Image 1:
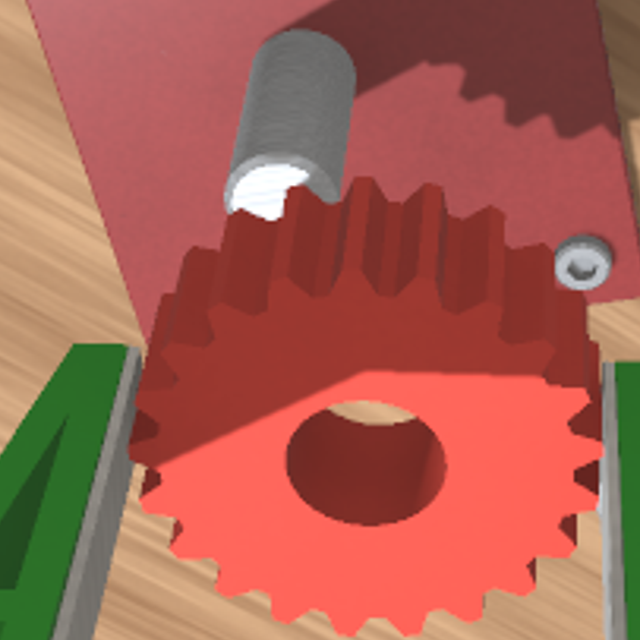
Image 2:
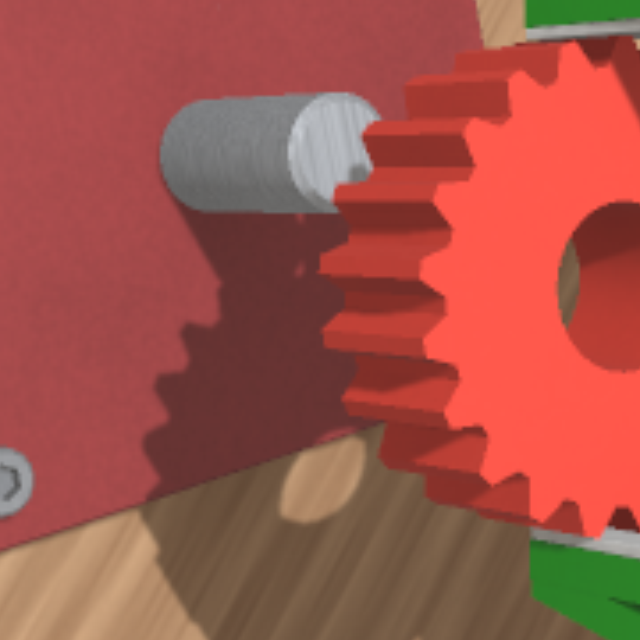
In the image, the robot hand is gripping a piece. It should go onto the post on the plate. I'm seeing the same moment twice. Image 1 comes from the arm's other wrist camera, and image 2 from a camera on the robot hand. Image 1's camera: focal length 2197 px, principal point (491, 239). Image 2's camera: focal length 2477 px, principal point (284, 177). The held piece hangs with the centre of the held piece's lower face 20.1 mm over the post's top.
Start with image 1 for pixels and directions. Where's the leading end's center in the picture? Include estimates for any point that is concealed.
(376, 364)
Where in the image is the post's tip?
(280, 205)
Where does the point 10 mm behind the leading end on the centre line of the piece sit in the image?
(366, 456)
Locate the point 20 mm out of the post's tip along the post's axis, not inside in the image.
(252, 364)
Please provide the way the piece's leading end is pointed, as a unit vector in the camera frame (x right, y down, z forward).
[0.02, -0.56, 0.83]
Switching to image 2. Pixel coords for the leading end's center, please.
(516, 281)
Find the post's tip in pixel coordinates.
(345, 152)
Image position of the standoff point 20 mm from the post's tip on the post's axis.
(510, 149)
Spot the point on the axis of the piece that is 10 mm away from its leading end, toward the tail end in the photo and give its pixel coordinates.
(614, 286)
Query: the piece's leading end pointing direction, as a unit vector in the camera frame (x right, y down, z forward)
[-0.54, 0.00, 0.84]
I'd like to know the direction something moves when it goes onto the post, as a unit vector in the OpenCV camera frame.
[-0.53, 0.00, 0.85]
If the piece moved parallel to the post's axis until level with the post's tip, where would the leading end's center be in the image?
(350, 271)
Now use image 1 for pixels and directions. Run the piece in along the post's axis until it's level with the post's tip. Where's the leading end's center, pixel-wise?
(392, 205)
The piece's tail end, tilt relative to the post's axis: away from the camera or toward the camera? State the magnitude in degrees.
toward, 1°
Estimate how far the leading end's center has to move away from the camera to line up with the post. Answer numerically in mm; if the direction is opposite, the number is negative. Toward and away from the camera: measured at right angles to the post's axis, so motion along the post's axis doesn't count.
1.5
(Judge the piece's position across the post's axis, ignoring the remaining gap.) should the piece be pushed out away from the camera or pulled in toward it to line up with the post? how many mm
pushed out away from the camera, 1.5 mm
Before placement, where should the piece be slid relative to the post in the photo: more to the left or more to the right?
It should be slid more to the left.
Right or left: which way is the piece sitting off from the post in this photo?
right
